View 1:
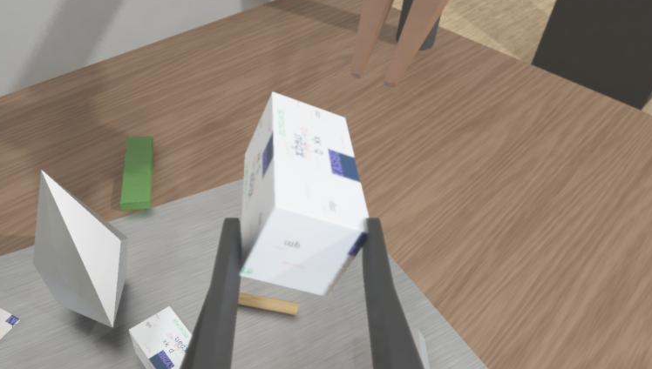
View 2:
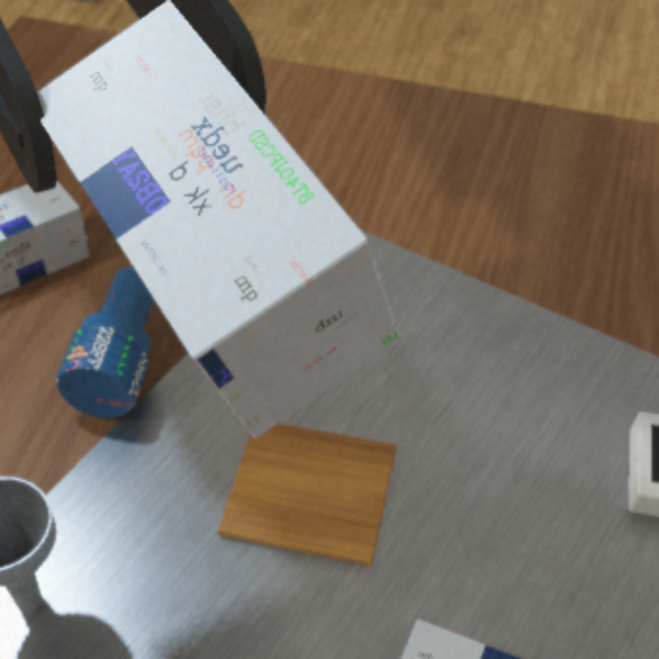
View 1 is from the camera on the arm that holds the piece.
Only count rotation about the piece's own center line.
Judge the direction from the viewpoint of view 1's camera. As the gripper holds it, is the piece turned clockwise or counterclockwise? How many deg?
clockwise, 23°
